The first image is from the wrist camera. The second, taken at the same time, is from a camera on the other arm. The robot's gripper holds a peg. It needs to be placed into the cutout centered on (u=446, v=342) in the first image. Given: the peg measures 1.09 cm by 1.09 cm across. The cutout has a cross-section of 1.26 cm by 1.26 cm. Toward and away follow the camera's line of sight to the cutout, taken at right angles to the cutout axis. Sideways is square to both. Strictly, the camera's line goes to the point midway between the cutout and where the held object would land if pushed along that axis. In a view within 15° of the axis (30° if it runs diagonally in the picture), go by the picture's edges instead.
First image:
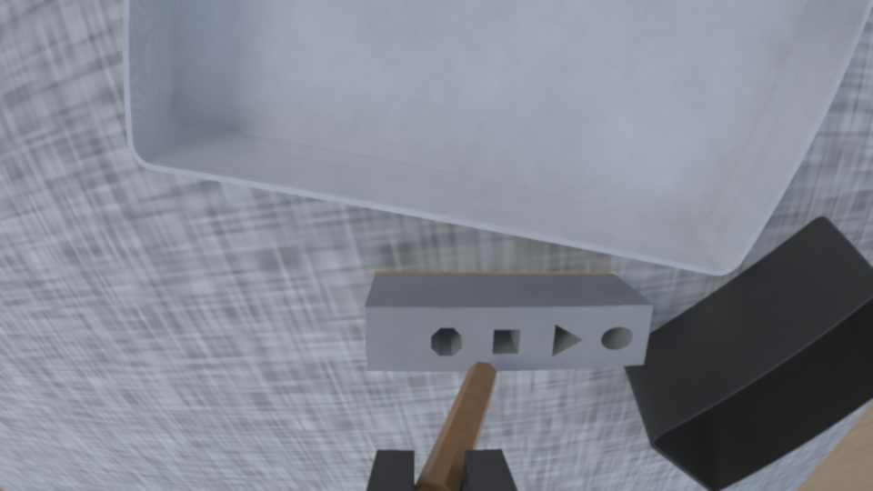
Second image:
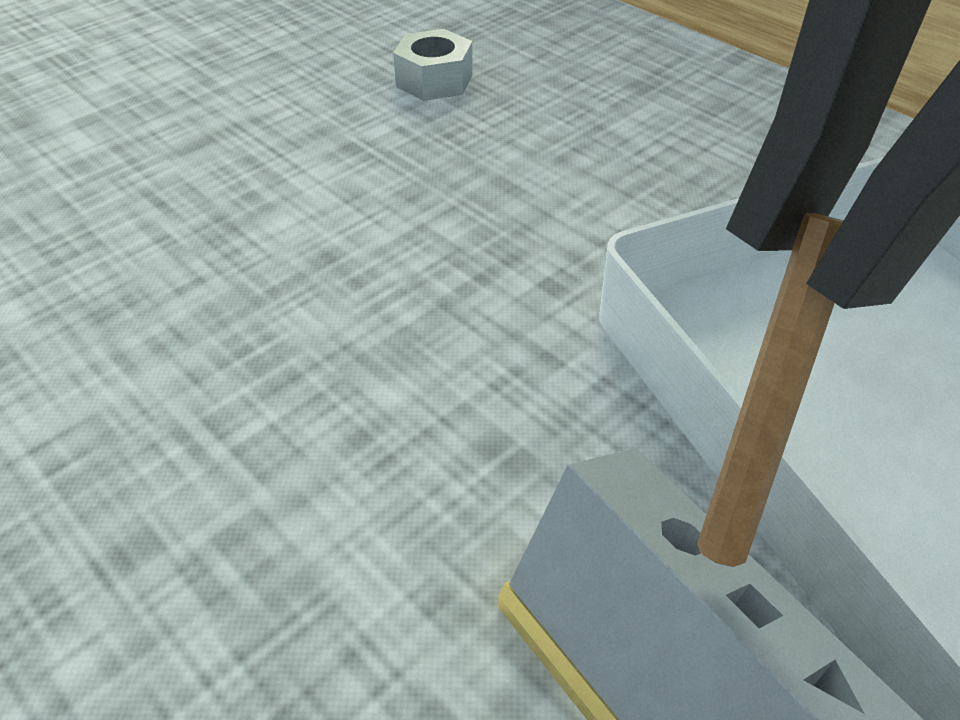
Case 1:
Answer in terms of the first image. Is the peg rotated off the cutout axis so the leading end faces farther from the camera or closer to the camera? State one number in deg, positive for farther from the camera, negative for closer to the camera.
7

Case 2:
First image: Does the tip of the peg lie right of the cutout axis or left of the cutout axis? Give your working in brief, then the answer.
Leading end at [482, 374], cutout at [446, 342]
Gap along the axis ≈ 10.4 mm
Pushed straight in, it lands at [480, 362]
Its miss has a component of 29.1 px right
Scale that way ≈ 2.45 px/mm
Offset = 29.1 / 2.45 = 11.9 mm
So: Right

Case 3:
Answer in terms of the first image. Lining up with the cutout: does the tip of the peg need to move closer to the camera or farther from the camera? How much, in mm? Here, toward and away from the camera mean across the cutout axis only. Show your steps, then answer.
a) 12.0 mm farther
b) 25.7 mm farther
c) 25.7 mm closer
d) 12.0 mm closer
The first image: leading end at [482, 374], cutout at [446, 342]
The second image: leading end at [720, 555], cutout at [684, 536]
Let g be the gap along the axis, d the offset away from the first image's camera, and s the offset to the right in the first image
s ≈ 11.9 mm
In the first image it looks 14.4 mm out along the axis: 0.41 g + 0.91 d - 0.07 s = 14.4
In the second image it looks 0.8 mm out along the axis: 0.83 g - 0.55 d - 0.11 s = 0.8
Solving: g = 10.5 mm, d = 12.0 mm
So: d

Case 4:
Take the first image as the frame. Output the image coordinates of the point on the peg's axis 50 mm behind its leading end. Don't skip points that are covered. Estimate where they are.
[458, 437]

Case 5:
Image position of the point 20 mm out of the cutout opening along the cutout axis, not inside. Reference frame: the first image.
[449, 364]

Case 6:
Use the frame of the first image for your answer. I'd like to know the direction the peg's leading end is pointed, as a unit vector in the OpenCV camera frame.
[0.23, -0.14, 0.96]

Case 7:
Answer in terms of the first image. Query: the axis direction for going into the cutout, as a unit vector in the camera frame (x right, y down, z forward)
[-0.03, -0.22, 0.97]

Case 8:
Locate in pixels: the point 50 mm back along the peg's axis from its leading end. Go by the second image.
[785, 359]

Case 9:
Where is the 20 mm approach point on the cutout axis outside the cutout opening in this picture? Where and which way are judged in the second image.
[718, 479]

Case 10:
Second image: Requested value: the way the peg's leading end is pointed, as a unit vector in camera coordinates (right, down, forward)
[-0.22, 0.93, 0.28]

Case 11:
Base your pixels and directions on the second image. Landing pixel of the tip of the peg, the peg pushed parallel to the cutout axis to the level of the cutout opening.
[701, 584]
